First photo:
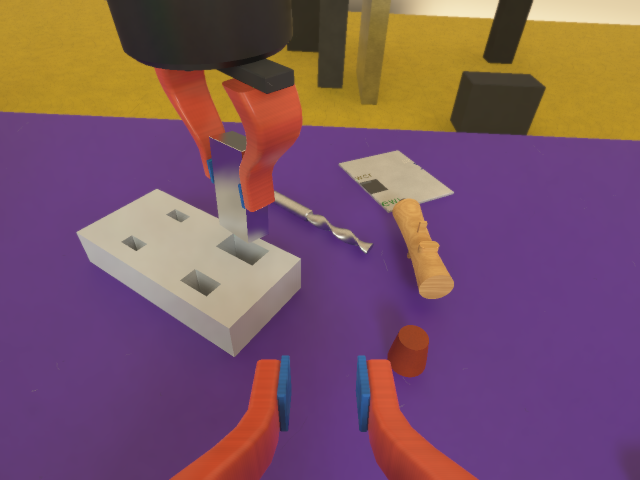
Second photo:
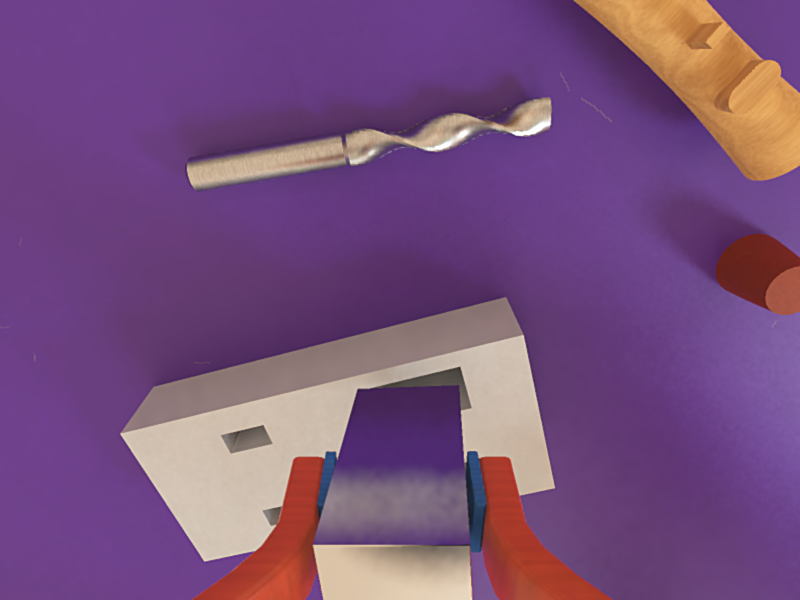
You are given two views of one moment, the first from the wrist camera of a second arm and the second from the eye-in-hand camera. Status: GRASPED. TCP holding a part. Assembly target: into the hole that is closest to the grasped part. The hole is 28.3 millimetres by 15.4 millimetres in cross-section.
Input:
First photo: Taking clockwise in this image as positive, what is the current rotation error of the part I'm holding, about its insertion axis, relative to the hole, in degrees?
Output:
+10.8°
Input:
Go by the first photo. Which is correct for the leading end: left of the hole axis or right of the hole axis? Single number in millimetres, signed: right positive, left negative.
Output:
2
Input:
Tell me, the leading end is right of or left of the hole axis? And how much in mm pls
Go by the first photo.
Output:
Right, 2 mm
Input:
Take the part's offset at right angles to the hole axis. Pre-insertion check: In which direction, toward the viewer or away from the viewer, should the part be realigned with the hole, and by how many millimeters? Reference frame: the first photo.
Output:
Toward the viewer, 5 mm
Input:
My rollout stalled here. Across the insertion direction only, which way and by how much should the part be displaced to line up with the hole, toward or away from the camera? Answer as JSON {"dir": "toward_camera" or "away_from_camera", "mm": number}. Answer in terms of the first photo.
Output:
{"dir": "toward_camera", "mm": 5}
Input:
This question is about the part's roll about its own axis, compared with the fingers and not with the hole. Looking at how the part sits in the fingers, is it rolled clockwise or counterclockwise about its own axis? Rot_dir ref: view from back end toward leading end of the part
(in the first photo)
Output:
Counterclockwise
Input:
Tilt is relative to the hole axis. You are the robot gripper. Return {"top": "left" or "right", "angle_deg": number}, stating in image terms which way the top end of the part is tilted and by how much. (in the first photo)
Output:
{"top": "right", "angle_deg": 1.7}
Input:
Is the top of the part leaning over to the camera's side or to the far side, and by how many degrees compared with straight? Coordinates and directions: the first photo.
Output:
To the far side, 6.5 degrees.
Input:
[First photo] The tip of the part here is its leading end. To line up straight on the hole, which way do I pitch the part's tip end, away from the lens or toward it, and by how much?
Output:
Away from the lens, 6.5°
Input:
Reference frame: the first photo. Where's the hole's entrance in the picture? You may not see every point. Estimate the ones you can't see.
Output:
[242, 248]
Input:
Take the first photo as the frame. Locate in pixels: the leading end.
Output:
[243, 229]
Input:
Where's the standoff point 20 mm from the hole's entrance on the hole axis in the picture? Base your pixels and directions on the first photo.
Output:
[239, 221]
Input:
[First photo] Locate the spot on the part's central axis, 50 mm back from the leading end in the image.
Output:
[237, 146]
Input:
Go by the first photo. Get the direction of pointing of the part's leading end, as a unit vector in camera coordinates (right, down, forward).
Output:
[-0.04, 0.83, 0.56]
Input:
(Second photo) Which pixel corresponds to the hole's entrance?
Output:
[419, 398]
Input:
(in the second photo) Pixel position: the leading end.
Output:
[409, 409]
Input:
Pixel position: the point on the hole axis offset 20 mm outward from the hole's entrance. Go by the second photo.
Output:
[423, 445]
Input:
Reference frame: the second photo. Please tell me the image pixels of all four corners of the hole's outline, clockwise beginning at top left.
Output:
[366, 389], [460, 366], [471, 408], [381, 429]
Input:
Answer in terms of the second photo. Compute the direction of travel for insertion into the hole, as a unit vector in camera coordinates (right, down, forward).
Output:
[-0.01, -0.43, 0.90]
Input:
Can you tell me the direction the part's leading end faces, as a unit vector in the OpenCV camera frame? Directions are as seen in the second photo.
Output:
[0.08, -0.36, 0.93]
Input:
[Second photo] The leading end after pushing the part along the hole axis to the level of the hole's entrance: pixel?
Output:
[408, 387]
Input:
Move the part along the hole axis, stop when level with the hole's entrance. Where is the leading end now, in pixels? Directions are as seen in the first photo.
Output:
[245, 242]
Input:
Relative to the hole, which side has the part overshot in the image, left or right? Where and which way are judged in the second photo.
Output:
Left
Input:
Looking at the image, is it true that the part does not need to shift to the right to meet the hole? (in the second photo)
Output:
No
